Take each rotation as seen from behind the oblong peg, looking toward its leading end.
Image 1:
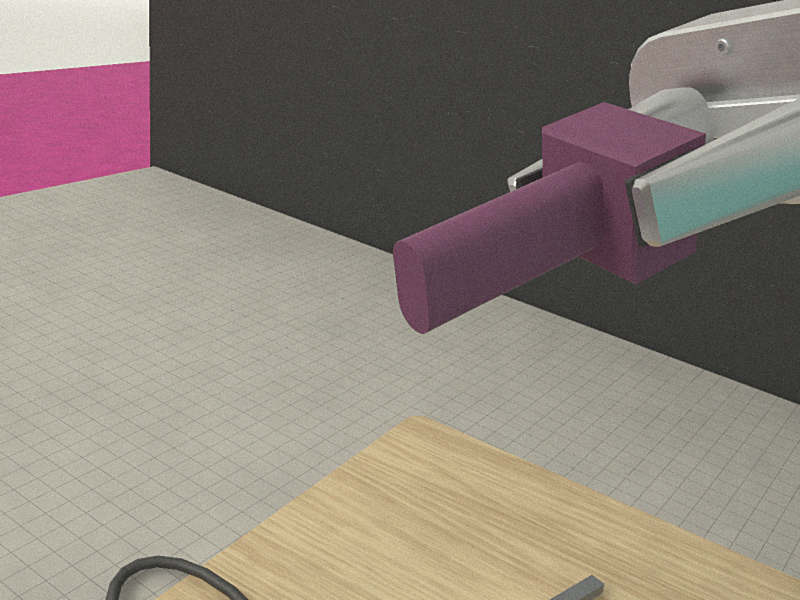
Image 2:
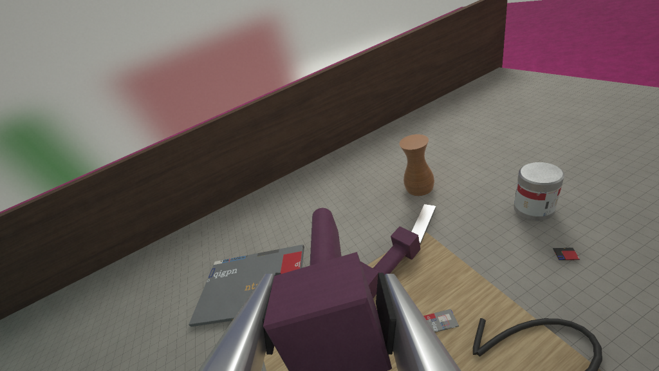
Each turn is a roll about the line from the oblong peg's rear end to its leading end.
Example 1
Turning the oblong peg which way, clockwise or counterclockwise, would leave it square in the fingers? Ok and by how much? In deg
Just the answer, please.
clockwise, 18°
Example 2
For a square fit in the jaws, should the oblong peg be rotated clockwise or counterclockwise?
clockwise
